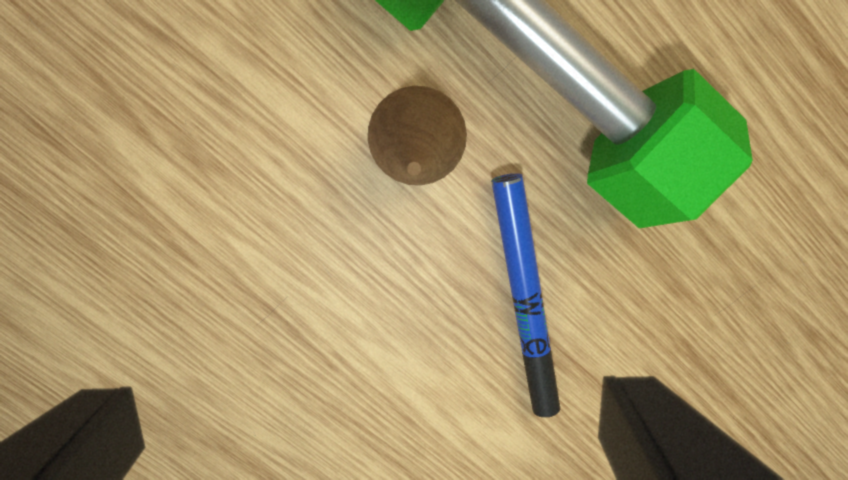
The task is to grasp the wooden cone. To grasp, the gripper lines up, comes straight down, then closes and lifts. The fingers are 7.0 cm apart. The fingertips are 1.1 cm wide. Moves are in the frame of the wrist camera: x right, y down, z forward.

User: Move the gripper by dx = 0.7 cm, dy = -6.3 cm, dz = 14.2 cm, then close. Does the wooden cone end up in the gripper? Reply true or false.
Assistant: true

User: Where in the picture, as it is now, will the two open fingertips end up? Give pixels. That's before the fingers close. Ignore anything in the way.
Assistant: (333, 151) and (506, 146)
